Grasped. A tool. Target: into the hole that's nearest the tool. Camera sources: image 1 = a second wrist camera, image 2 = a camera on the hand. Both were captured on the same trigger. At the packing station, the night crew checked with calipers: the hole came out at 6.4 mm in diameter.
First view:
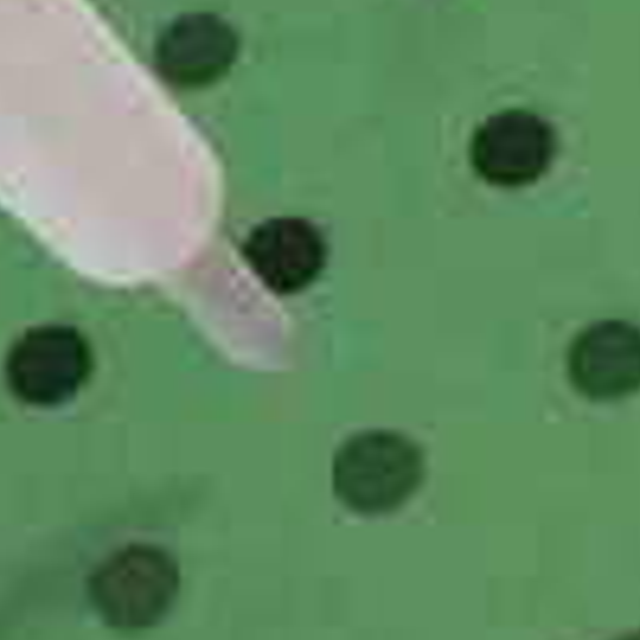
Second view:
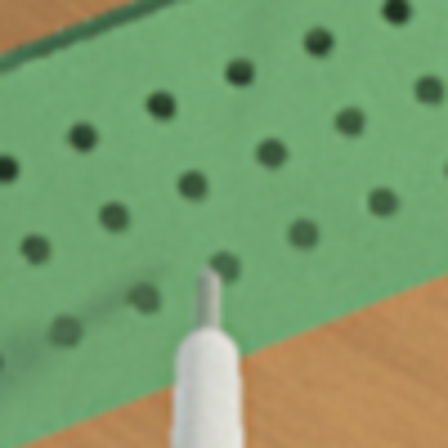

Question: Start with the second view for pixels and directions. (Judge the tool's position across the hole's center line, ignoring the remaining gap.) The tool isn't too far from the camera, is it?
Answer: No, it isn't.
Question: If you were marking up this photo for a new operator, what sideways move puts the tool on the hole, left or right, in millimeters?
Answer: Right, 3 mm
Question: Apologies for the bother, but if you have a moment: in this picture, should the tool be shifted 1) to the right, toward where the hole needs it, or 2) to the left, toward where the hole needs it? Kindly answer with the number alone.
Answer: 1
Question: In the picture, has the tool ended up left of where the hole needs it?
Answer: Yes
